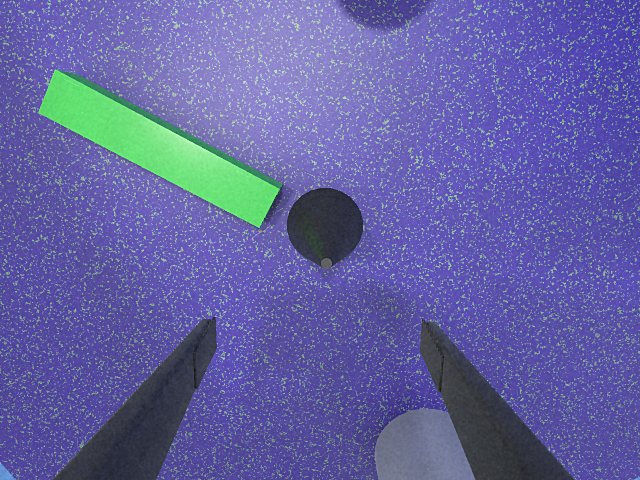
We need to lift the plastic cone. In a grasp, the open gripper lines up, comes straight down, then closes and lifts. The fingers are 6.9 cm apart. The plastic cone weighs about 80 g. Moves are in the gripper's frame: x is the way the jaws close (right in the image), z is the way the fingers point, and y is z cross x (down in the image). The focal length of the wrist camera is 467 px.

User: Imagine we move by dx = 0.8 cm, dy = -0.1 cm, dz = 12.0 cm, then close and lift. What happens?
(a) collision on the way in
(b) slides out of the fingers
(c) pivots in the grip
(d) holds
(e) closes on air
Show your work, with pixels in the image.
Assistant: Open fingertips: (274, 244) and (391, 245)
Their height above the table: 6.7 cm
Way in: clear.
The fingers overlap it by 3.0 cm from their tips.
Width at the pads: 2.0 cm
Once gripped, the pads press on it about 15° from head-on.
Weight: about 80 g
Center of mass: (325, 234), 0.3 cm horizontally from the middle of where it's gripped
The pads can hold that.
Answer: d
